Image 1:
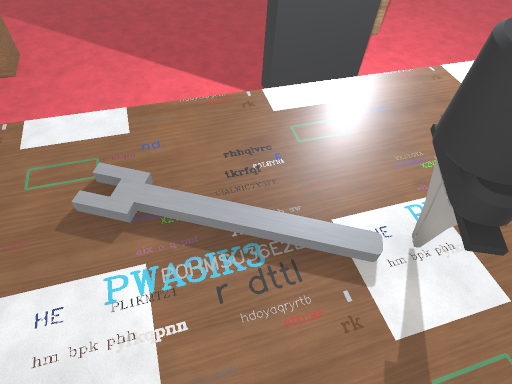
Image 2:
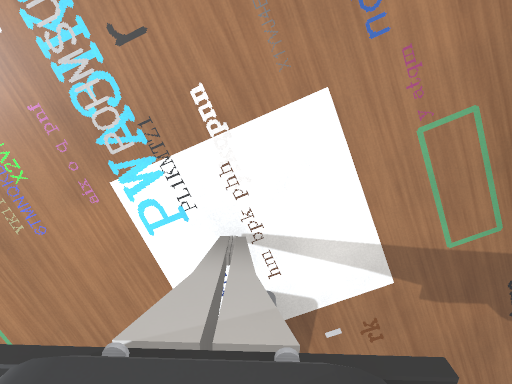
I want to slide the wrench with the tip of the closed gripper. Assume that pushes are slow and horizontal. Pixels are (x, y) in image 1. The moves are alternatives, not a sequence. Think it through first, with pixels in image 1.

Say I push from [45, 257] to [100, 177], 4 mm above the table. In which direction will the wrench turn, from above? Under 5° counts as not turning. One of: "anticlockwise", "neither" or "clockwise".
Center of mass: [214, 212]
Looking along the push, its line passes 108 mm left of the center of mass.
Pushing on the left turns it clockwise.
Answer: clockwise

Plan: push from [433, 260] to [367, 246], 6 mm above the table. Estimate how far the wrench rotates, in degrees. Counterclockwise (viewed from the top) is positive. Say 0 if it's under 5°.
Center of mass: [214, 212]
Looking along the push, its line passes 1 mm left of the center of mass.
That leaves almost no lever to turn it.
Answer: 0

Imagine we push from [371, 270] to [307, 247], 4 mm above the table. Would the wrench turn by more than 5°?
Center of mass: [214, 212]
The line of the push goes through the center of mass.
That leaves almost no lever to turn it.
Answer: No

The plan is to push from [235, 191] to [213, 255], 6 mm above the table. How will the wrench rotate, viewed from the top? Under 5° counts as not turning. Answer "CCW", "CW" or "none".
Center of mass: [214, 212]
Looking along the push, its line passes 11 mm left of the center of mass.
Pushing on the left turns it clockwise.
Answer: CW

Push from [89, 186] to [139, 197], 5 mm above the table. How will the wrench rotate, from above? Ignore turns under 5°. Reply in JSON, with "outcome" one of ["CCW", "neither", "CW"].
Center of mass: [214, 212]
The line of the push goes through the center of mass.
That leaves almost no lever to turn it.
Answer: {"outcome": "neither"}

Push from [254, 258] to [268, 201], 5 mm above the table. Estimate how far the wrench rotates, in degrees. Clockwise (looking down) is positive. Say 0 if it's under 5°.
Center of mass: [214, 212]
Looking along the push, its line passes 40 mm right of the center of mass.
Pushing on the right turns it counterclockwise.
Answer: -19
